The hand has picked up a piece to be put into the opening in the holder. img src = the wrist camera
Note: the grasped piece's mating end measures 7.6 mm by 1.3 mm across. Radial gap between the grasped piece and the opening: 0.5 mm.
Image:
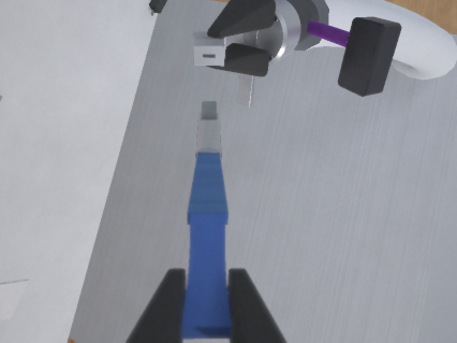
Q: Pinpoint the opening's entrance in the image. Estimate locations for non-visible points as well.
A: (209, 55)
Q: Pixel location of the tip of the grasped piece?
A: (209, 101)
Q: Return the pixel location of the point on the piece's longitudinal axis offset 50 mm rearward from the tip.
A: (208, 162)
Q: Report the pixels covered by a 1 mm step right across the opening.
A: 1.4
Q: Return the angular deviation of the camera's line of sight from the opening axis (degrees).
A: 21 degrees
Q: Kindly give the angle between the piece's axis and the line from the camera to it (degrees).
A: 29 degrees
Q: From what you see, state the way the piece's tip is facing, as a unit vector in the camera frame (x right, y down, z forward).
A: [-0.02, -0.44, 0.90]
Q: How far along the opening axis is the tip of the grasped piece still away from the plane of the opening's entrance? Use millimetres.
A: 64 mm
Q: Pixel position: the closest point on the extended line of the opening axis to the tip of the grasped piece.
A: (208, 99)
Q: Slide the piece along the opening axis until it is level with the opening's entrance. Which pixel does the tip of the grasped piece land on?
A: (209, 57)
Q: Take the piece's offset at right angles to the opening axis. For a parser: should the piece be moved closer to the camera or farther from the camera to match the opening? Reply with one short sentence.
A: It should be moved closer to the camera.
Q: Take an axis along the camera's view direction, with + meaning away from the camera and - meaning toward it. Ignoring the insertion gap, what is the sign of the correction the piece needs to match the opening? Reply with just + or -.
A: -
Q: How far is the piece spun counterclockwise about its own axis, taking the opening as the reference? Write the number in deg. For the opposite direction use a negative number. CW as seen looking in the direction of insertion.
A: 0
